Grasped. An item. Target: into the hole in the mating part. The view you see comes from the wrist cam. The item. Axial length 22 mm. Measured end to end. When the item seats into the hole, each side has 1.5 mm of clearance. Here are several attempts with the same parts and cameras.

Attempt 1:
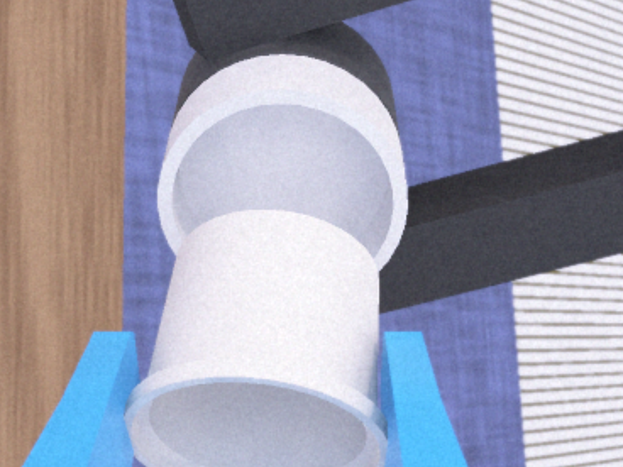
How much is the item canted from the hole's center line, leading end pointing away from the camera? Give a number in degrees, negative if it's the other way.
-20

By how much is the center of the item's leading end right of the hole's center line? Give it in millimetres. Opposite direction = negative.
-0.3

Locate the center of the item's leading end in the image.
(277, 276)

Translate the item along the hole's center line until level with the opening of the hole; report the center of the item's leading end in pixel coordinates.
(279, 235)

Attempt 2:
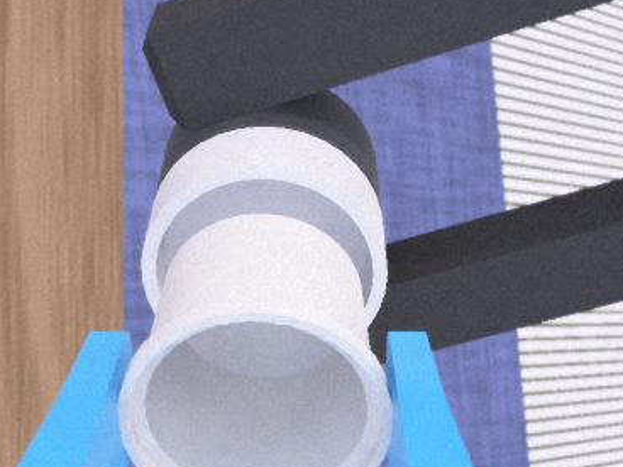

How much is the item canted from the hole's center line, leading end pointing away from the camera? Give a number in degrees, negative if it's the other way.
0

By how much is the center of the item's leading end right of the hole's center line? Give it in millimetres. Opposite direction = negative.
0.0

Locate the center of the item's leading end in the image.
(263, 300)

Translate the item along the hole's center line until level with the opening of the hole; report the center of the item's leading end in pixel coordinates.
(264, 276)

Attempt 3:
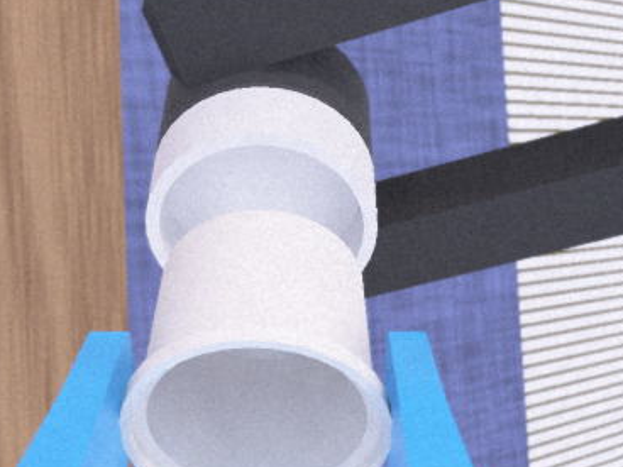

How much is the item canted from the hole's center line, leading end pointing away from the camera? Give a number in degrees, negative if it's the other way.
0

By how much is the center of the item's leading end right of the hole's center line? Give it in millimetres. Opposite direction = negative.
0.4

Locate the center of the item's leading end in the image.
(262, 289)

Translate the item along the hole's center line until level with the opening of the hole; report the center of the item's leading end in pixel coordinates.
(266, 206)

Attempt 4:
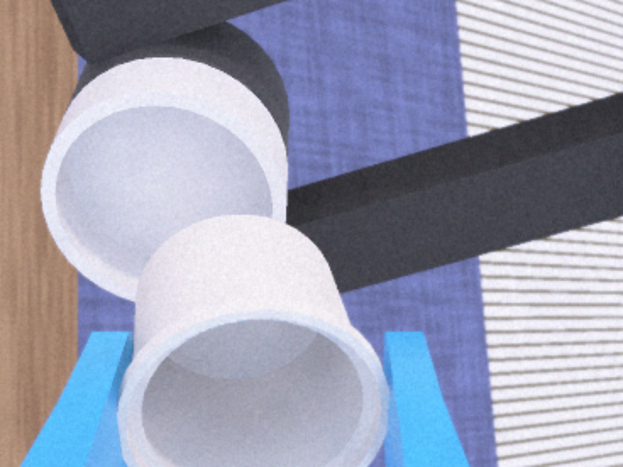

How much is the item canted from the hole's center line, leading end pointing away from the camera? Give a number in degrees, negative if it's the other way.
2

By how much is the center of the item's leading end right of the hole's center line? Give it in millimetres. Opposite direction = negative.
10.0

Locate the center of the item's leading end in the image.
(236, 302)

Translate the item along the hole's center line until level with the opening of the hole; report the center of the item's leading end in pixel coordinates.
(241, 251)

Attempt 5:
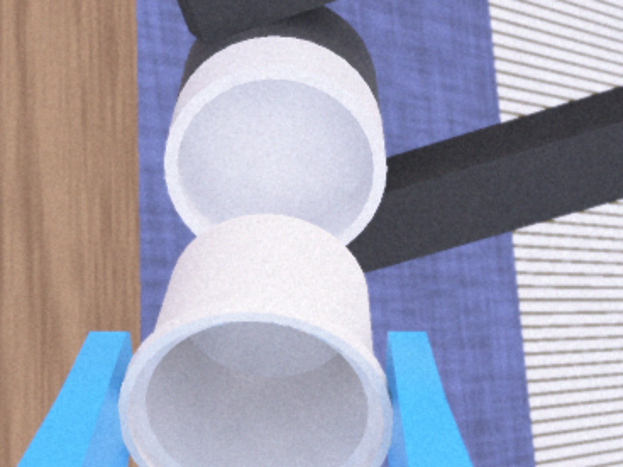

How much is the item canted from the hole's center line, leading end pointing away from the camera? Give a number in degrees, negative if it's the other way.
0

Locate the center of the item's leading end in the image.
(268, 301)

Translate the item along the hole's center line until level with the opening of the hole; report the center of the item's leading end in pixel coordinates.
(274, 194)

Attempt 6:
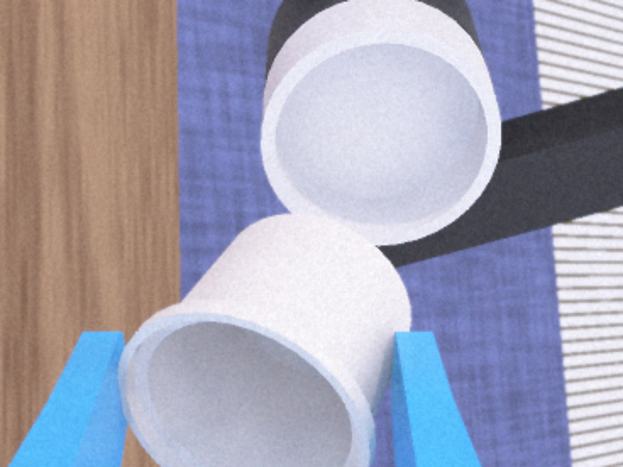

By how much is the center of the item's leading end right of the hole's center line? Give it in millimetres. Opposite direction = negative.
-8.8

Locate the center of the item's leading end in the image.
(314, 300)

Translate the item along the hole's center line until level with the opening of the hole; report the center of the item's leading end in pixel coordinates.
(314, 213)

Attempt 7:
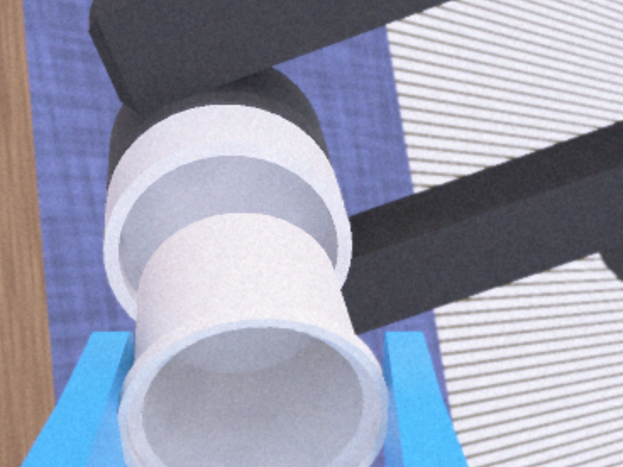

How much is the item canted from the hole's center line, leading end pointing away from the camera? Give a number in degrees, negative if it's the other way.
-2

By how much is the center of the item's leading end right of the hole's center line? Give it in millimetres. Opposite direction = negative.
0.4

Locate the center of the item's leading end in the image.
(238, 298)

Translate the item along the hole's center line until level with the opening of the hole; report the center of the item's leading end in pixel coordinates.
(235, 270)

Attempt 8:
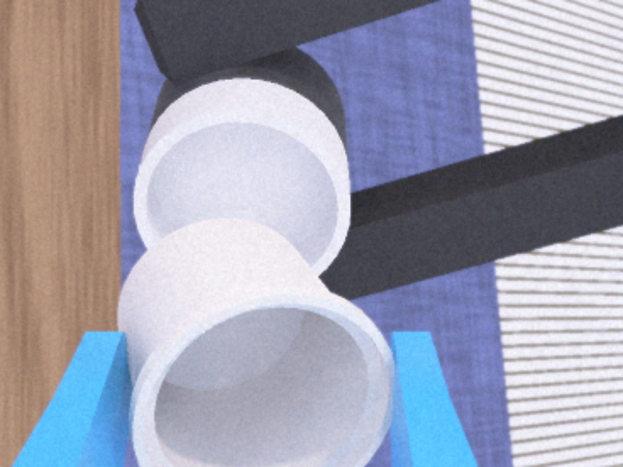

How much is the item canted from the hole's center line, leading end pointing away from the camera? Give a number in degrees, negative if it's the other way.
7

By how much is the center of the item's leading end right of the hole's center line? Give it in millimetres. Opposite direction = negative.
-1.9

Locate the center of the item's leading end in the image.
(216, 309)

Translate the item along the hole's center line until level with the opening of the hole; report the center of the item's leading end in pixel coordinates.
(229, 200)
